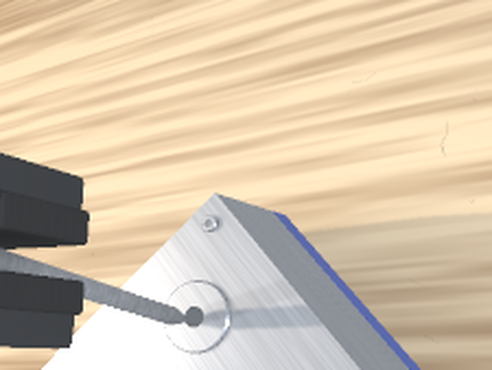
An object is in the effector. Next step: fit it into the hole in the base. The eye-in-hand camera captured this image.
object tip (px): (187, 320)
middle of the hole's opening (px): (193, 316)
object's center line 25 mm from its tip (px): (128, 302)
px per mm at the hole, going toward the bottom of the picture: 3.9
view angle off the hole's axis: 31.8°
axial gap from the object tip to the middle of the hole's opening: 0 mm
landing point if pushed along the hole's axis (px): (187, 320)
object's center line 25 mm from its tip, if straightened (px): (126, 315)

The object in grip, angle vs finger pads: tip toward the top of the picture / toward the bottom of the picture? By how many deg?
7.4° down

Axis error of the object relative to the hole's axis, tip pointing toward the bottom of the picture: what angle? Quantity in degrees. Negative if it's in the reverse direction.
7.3

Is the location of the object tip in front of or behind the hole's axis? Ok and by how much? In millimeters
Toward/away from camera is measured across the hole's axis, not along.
2 mm behind
